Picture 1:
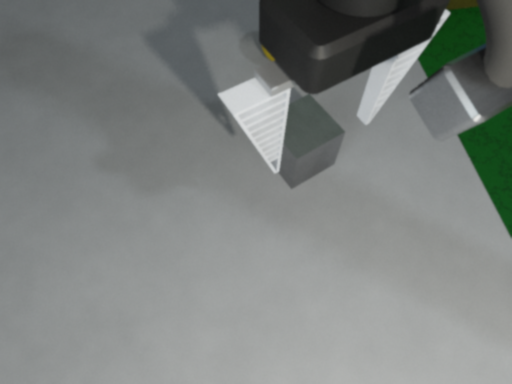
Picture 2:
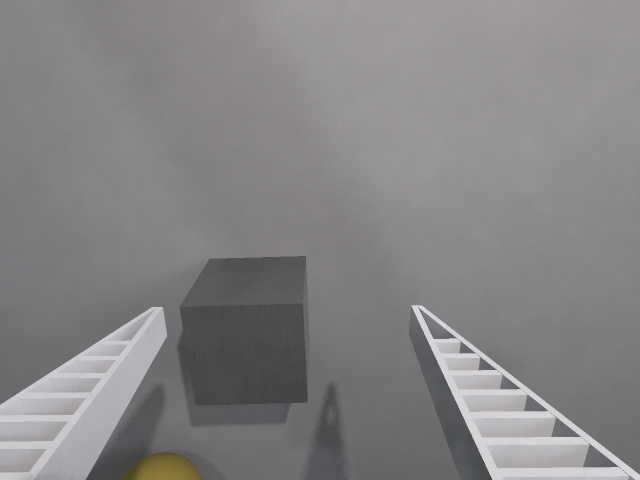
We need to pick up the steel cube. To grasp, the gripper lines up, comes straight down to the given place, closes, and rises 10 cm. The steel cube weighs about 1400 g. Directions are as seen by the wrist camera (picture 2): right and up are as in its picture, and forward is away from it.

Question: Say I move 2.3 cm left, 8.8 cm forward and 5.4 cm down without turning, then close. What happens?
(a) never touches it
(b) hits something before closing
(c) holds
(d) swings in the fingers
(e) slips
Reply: e

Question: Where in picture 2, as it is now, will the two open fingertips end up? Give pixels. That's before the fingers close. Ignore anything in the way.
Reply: (183, 388) and (334, 387)

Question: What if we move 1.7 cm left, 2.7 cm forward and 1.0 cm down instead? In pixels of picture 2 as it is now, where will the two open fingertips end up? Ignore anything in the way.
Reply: (148, 332) and (353, 331)

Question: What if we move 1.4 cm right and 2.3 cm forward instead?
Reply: (221, 309) and (431, 308)

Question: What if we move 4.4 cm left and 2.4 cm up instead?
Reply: (35, 251) and (281, 249)

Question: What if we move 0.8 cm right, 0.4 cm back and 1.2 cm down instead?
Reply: (183, 361) and (436, 359)

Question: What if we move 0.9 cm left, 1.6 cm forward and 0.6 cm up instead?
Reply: (157, 297) and (378, 296)

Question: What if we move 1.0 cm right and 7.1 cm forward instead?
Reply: (236, 294) and (399, 293)

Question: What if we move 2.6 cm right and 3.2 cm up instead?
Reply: (243, 227) and (488, 226)

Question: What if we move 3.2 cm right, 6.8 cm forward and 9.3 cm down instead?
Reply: (279, 479) and (443, 478)
